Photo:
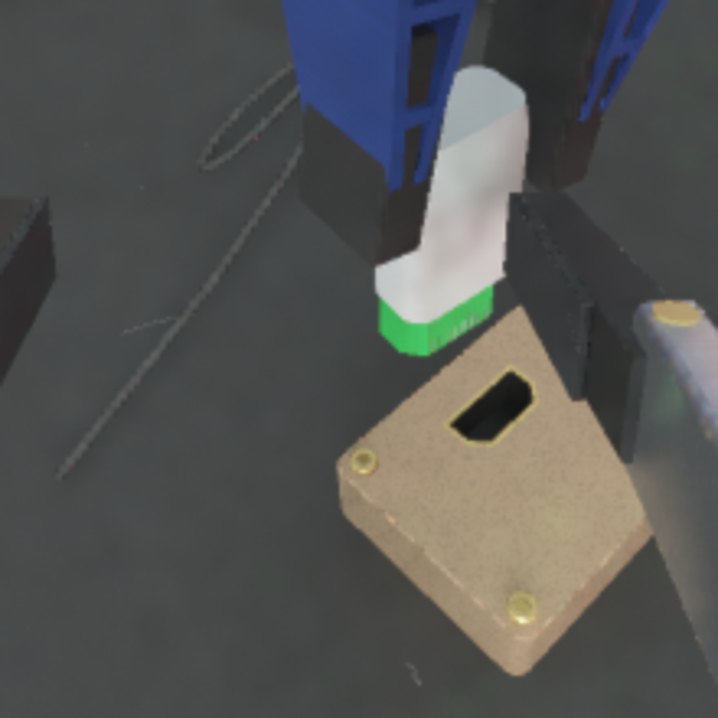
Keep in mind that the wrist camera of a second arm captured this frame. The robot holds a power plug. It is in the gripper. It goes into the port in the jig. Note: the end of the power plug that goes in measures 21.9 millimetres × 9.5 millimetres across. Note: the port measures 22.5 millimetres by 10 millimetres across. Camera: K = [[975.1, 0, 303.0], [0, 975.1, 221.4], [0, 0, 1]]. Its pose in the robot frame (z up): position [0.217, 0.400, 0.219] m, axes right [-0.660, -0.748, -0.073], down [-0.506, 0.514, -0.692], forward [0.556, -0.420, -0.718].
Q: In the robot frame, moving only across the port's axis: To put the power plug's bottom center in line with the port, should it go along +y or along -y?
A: -y
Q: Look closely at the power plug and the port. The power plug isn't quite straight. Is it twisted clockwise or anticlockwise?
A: clockwise
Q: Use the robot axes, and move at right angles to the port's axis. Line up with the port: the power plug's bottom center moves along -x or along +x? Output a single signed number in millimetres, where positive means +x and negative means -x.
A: 0
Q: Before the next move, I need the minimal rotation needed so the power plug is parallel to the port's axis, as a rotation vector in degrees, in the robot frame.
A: [0, 0, 0]
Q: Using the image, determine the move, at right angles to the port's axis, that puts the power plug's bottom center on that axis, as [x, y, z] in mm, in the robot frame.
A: [0.2, -21.0, 0.0]
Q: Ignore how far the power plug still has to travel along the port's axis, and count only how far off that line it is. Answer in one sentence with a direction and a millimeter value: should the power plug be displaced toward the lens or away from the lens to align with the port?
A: It should be displaced 17 mm away from the lens.
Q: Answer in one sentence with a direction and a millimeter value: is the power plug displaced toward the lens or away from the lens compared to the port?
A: It is displaced 17 mm toward the lens.
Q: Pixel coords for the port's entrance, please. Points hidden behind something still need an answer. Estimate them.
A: [496, 409]
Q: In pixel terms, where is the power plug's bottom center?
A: [442, 320]
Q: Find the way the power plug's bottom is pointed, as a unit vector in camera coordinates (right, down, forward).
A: [0.07, 0.69, 0.72]
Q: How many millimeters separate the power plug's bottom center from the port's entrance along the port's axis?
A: 53 mm
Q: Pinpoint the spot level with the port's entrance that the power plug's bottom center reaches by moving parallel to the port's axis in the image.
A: [435, 464]
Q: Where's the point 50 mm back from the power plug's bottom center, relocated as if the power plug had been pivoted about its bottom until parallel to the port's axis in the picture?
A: [451, 116]
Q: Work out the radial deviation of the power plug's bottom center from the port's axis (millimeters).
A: 21 mm
